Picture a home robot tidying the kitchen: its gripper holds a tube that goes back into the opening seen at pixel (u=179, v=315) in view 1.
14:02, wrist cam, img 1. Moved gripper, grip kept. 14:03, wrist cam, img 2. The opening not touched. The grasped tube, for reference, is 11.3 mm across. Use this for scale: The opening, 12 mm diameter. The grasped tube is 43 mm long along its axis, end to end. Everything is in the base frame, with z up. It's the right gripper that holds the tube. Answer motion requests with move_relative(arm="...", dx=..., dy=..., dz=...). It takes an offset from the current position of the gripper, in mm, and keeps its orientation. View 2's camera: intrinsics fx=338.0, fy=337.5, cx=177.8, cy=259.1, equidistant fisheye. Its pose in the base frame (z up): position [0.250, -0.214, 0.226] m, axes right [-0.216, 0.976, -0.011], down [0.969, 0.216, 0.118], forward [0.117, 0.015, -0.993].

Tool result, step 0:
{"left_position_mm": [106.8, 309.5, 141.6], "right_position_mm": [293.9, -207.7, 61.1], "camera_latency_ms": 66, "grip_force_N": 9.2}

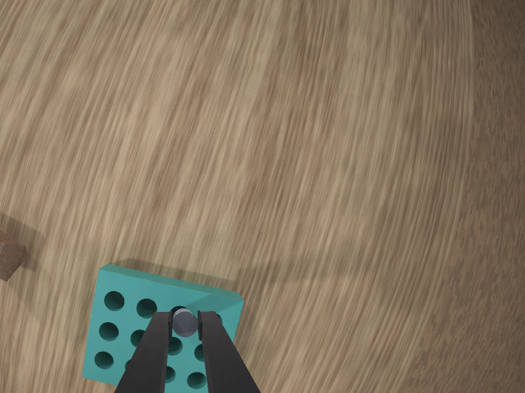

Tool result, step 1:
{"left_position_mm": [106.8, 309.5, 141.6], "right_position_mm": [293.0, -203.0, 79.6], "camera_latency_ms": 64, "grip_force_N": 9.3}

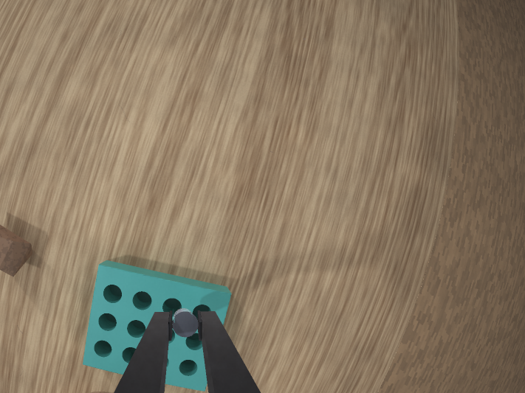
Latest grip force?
9.3 N

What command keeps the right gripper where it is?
move_relative(arm="right", dx=0.0, dy=0.0, dz=0.0)
